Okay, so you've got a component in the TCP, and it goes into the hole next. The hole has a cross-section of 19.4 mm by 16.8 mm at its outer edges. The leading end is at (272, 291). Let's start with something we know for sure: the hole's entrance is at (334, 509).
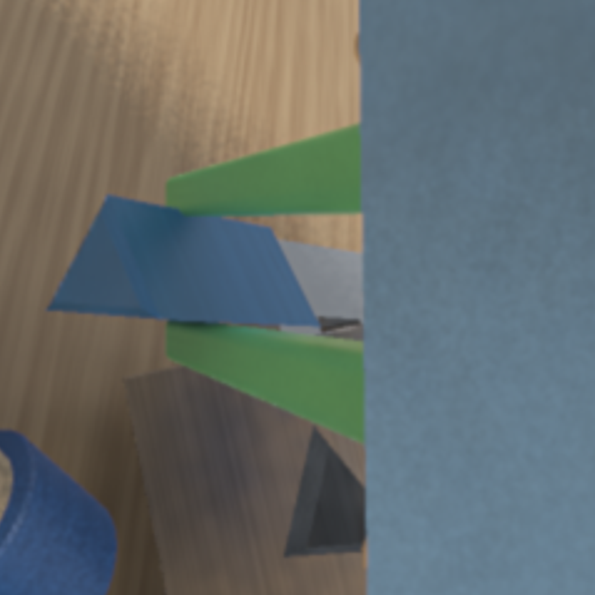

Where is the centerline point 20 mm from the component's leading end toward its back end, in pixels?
(202, 284)
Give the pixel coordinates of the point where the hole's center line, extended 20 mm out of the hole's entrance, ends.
(257, 537)
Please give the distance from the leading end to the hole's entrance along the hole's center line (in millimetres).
0.6 mm
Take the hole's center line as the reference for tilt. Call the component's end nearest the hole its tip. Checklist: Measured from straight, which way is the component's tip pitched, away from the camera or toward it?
The tip is pitched 5° away from the camera.
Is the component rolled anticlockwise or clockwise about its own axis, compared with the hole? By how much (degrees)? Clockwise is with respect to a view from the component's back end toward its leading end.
Clockwise, 16 deg
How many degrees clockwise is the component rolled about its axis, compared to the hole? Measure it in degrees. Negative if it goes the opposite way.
16
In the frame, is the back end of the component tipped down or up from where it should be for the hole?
up
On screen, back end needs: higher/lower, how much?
Lower, 3°
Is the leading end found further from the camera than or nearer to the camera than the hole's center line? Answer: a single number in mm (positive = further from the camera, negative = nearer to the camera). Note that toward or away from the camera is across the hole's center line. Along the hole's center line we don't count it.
0.4
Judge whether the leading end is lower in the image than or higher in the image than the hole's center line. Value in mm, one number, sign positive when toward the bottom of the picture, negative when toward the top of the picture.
-30.1
